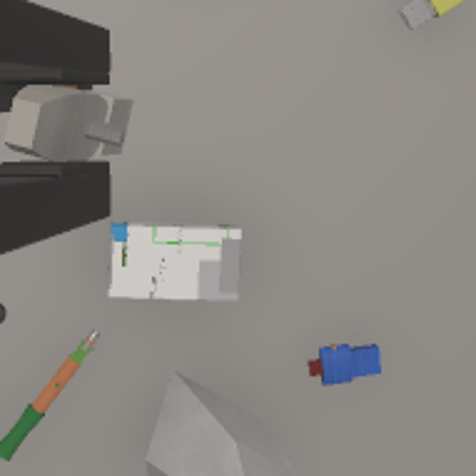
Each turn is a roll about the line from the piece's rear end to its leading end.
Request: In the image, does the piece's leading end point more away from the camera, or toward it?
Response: away
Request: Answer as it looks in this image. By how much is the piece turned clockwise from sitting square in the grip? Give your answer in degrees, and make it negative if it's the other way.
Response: 14
